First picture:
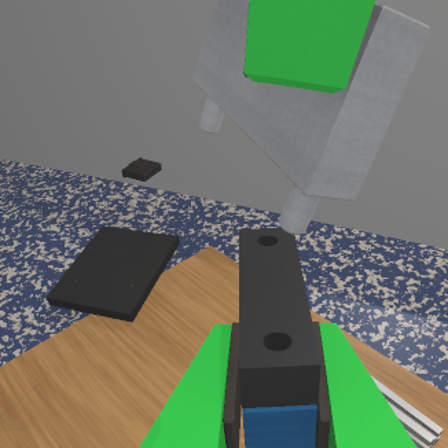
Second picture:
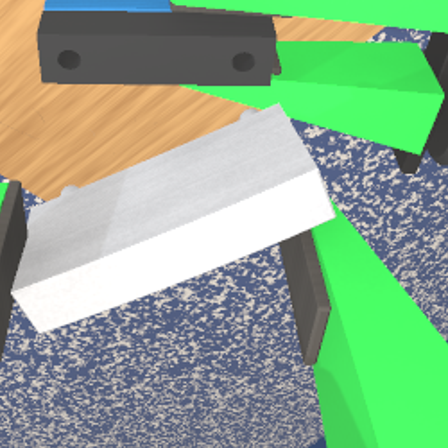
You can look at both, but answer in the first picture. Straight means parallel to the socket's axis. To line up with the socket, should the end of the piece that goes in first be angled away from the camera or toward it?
toward

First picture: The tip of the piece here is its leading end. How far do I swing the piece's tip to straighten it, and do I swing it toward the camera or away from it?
2°, toward the camera

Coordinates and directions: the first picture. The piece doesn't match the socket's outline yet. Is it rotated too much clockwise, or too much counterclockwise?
It's rotated too much counterclockwise.

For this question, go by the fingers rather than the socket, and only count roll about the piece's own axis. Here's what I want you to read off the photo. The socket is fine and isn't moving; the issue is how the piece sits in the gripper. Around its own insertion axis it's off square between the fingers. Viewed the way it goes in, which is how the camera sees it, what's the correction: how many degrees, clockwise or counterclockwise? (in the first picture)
25 degrees clockwise

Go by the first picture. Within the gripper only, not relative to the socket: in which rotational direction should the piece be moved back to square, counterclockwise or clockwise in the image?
Clockwise

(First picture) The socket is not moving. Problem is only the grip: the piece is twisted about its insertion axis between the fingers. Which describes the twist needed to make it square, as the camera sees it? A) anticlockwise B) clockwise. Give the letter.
B

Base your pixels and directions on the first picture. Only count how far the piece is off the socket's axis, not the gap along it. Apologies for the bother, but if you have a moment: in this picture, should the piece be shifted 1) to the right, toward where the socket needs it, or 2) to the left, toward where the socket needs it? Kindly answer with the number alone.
1

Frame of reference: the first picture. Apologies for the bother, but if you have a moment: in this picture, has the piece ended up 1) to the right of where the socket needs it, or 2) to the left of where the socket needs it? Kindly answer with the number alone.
2

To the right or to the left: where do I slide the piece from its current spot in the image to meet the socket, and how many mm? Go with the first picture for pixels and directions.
To the right, 6 mm

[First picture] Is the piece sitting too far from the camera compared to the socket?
No

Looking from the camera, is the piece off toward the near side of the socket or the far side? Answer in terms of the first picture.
Near side

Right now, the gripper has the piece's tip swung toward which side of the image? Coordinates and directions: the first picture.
Left
